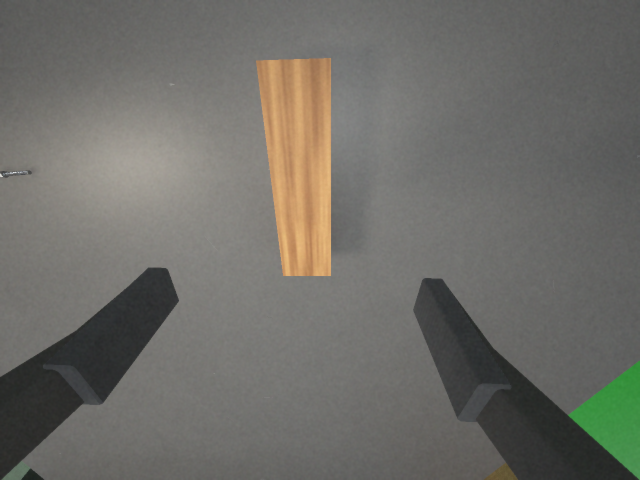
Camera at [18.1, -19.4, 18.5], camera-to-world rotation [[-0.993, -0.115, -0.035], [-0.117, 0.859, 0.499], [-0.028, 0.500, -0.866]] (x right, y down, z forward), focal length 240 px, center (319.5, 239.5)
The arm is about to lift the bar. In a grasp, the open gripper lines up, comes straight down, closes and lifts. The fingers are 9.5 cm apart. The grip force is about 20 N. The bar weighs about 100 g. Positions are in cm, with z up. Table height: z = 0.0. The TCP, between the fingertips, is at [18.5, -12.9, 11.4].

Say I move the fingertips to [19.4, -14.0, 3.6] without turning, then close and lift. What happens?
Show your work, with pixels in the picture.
Open fingertips: [223, 190] and [370, 195]
Their height above the table: 3.6 cm
Way in: clear.
Between the pads: nothing. They close 0.5 cm short of it.
Answer: The fingers miss it, and close on air.
